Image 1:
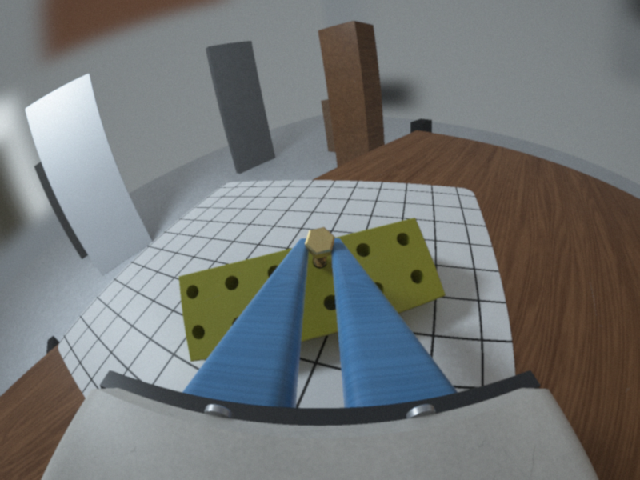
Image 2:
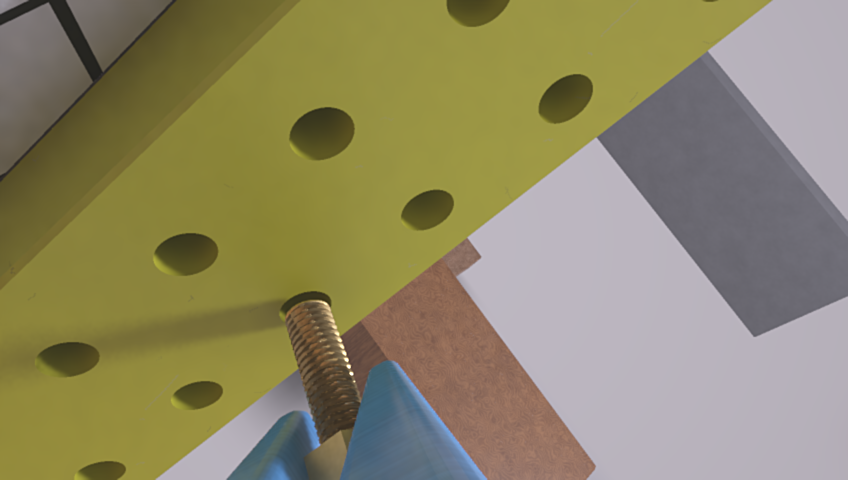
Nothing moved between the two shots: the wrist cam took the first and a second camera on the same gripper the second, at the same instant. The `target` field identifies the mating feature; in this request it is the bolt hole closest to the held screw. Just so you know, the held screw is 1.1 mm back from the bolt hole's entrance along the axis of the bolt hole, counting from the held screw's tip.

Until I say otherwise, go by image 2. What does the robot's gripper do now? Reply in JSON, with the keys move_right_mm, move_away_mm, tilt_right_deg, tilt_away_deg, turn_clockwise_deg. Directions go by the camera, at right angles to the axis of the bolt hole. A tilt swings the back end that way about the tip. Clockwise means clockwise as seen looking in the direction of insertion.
{"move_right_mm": 0.0, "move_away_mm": -0.1, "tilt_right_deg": 0, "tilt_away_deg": 0, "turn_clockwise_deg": 0}
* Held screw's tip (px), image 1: [319, 260]
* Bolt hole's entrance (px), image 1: [319, 261]
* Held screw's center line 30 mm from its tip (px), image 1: [320, 242]
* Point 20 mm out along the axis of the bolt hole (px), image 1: [319, 250]
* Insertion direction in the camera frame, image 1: [0.00, 0.37, 0.93]
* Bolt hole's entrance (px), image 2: [305, 308]
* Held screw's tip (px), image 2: [307, 314]
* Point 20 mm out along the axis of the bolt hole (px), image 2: [337, 410]
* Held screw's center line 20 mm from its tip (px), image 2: [339, 416]
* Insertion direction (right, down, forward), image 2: [-0.34, -0.71, 0.62]
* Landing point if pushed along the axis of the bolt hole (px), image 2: [305, 308]
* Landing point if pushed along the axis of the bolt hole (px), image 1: [319, 261]
